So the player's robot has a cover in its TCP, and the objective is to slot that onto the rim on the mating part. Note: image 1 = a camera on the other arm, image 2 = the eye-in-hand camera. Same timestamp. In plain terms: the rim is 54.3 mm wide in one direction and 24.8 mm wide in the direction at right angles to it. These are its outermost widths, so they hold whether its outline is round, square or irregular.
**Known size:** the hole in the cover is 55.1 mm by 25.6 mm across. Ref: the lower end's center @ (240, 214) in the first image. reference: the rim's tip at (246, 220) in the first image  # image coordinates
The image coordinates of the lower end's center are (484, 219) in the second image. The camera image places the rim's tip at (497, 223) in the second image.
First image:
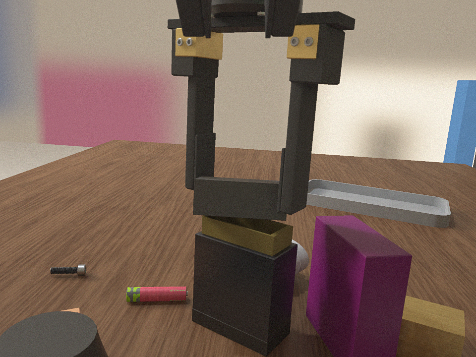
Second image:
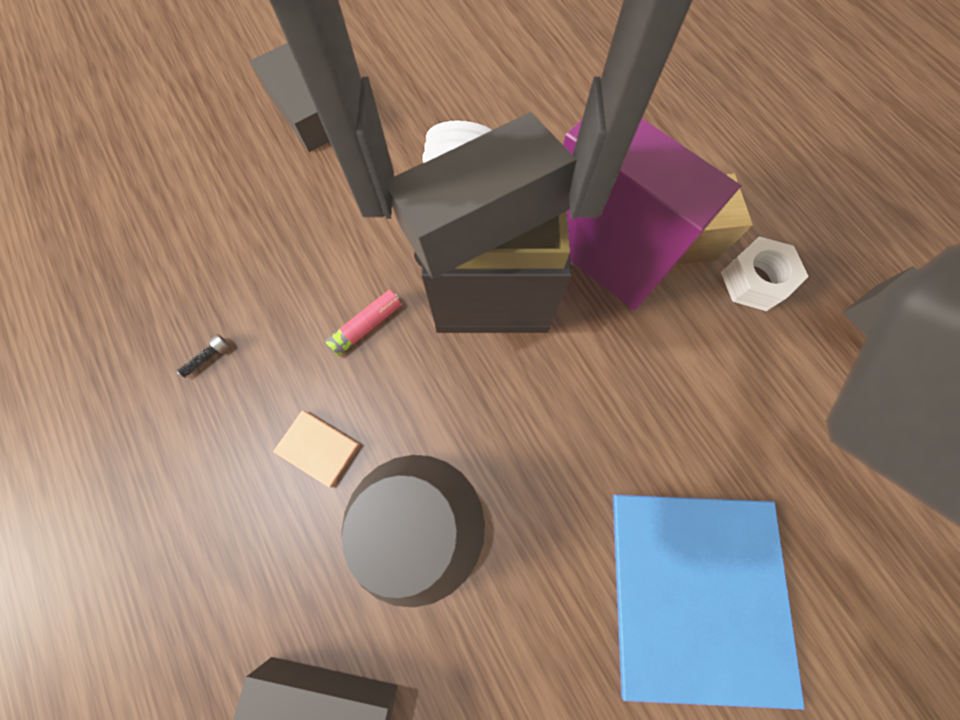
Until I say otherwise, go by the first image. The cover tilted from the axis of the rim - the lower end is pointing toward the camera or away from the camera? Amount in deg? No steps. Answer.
toward, 10 deg
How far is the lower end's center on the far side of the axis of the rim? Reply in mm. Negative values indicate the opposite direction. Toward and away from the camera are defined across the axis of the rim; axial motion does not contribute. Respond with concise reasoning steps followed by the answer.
The first image: lower end at (240, 214), rim at (246, 220)
The second image: lower end at (484, 219), rim at (497, 223)
Let g be the gap along the axis, d the offset away from the first image's camera, and s the offset to the right in the first image
s ≈ -4.2 mm
In the first image it looks 3.9 mm out along the axis: 0.94 g + 0.33 d = 3.9
In the second image it looks -4.8 mm across the axis (right is positive): -0.59 d + 0.81 s = -4.8
Solving: g = 3.3 mm, d = 2.4 mm
=> 2.4
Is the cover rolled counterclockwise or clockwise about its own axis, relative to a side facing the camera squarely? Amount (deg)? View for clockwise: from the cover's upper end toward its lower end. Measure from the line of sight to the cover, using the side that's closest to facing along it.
clockwise, 4 deg
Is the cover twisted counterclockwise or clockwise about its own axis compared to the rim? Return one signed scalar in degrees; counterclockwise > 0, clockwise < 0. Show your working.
Across its lower end, its midline runs from (197, 211) to (285, 217)
Matched to the rim, that would run from (206, 208) to (280, 220)
So it's rolled about 29° counterclockwise
=> 29
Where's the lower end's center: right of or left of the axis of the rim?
left
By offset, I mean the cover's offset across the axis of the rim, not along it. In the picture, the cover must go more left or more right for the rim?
More right
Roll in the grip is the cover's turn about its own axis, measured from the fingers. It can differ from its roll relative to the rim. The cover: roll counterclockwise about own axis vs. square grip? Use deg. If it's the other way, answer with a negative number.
29
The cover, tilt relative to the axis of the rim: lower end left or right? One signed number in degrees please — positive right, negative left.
1
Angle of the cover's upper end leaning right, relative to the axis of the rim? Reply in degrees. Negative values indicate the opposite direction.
-1
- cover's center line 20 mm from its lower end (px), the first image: (242, 183)
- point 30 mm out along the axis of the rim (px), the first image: (249, 175)
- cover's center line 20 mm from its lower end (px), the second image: (479, 176)
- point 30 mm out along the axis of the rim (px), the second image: (500, 167)
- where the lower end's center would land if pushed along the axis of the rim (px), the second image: (484, 224)
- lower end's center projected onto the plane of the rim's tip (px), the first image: (240, 219)
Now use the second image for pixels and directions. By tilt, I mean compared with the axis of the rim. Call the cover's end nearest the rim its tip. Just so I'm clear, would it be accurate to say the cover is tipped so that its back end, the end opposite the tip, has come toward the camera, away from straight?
No
